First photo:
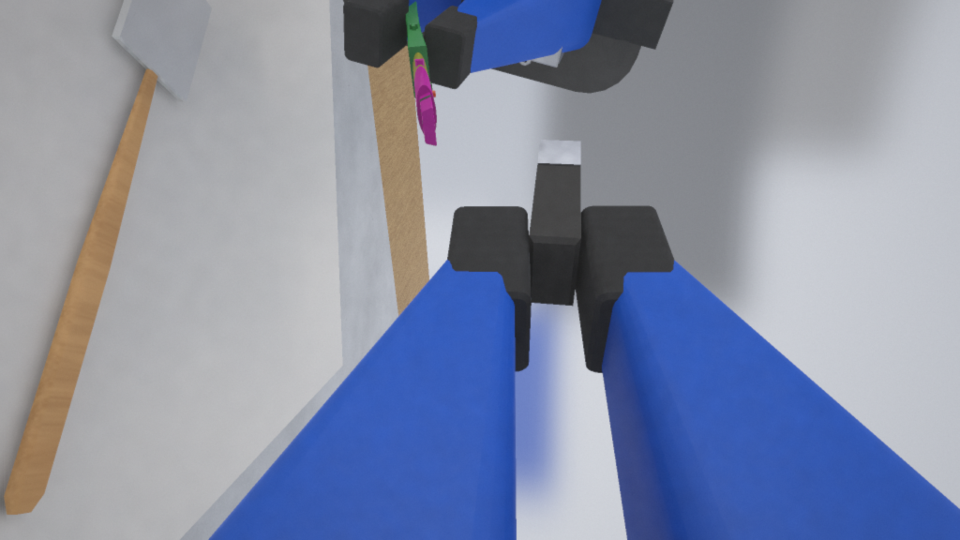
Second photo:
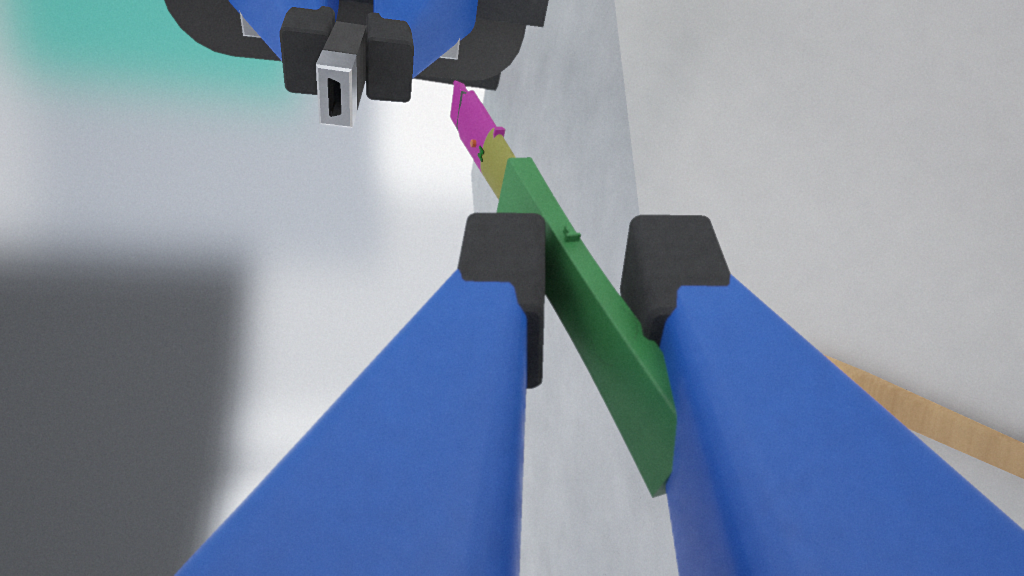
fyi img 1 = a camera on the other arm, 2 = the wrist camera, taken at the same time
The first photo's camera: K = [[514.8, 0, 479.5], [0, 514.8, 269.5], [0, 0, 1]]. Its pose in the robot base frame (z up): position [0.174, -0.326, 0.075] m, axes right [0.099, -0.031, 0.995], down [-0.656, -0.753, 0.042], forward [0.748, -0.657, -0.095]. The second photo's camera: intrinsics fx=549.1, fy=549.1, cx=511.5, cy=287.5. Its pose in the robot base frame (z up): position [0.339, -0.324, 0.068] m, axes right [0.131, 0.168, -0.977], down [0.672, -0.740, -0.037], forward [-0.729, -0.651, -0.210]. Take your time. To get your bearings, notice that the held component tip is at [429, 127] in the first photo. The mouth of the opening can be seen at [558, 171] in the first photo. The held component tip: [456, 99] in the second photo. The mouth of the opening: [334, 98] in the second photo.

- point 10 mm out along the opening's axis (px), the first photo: [559, 140]

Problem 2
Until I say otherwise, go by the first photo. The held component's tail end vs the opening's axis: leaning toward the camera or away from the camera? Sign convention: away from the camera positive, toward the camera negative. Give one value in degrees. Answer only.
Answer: +6

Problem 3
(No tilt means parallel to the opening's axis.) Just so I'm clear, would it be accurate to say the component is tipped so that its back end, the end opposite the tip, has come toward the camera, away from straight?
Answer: No

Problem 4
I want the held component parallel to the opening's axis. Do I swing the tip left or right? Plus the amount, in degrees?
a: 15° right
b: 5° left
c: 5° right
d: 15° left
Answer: d

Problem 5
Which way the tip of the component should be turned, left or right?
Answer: It should be turned to the left.
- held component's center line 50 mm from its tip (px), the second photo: [588, 309]
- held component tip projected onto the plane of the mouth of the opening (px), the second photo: [456, 89]
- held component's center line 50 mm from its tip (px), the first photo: [414, 39]
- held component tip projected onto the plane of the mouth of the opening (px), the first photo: [423, 139]
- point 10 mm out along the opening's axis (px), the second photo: [325, 124]
